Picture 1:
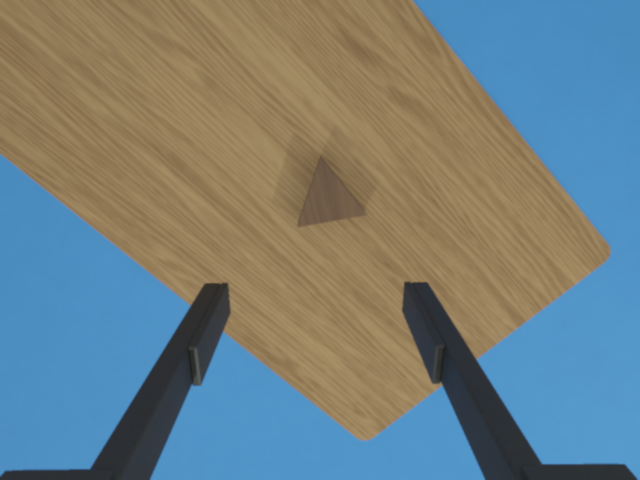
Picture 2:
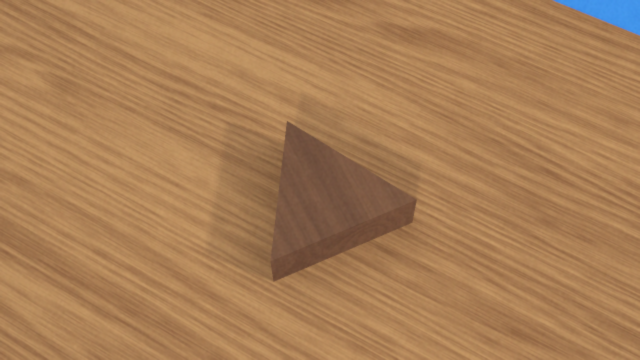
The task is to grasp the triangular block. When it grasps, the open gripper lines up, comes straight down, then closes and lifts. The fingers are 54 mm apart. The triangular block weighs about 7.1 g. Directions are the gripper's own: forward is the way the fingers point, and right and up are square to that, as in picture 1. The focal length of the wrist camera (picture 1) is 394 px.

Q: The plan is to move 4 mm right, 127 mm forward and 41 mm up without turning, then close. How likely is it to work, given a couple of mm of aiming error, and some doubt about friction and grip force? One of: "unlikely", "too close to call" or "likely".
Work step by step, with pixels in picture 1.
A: Open fingertips: [275, 132] and [368, 132]
Their height above the table: 9 mm
Way in: clear.
Between the pads: nothing. They close 9 mm to the side of it.
Answer: unlikely

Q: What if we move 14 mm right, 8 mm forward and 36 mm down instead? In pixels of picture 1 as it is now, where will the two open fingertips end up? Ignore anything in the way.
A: [281, 377] and [430, 376]

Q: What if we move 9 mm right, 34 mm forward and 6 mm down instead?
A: [271, 271] and [406, 271]
